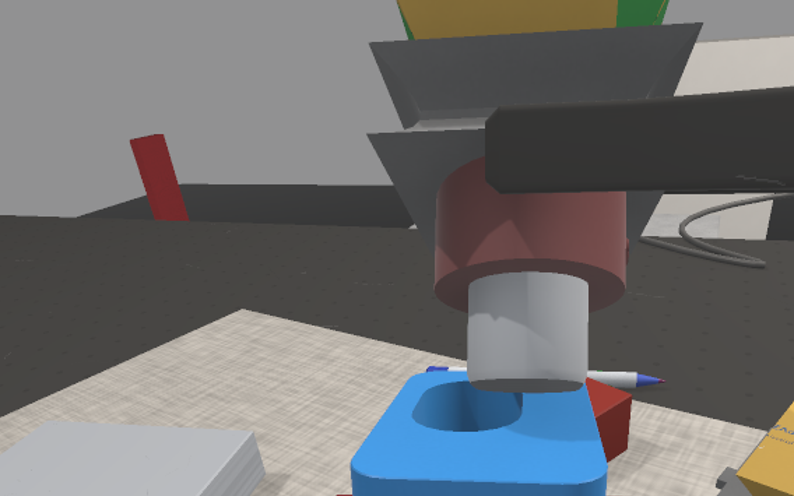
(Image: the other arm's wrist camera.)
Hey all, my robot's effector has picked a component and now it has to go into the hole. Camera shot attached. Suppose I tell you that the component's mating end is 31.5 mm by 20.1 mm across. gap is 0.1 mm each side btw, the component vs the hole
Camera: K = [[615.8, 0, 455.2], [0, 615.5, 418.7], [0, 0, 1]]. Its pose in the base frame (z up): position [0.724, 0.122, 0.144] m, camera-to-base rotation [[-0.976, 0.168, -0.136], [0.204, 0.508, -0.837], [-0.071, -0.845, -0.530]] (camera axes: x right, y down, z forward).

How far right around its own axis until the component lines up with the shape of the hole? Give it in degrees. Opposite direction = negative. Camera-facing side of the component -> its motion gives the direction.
0.0

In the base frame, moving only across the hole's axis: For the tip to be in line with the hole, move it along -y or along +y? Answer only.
-y

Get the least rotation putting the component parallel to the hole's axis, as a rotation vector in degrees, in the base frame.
[-20, 7, -1]

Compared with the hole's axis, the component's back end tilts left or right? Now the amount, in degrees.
right, 1.1°

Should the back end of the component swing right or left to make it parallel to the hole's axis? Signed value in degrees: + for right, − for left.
-1.1

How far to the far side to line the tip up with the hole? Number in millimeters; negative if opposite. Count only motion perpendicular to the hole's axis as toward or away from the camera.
7.8

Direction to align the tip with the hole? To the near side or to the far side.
far side

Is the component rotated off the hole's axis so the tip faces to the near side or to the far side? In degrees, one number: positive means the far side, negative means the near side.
-21.2

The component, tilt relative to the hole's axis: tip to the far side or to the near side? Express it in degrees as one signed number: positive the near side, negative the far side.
21.2

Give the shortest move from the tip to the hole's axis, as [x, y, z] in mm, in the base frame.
[8.2, -10.1, -1.4]

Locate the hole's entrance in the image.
(469, 403)

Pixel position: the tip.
(526, 386)

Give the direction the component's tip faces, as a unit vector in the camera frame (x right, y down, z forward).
[-0.02, 1.00, -0.03]

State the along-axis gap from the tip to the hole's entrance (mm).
5.6 mm

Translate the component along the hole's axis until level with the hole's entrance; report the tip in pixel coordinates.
(526, 416)
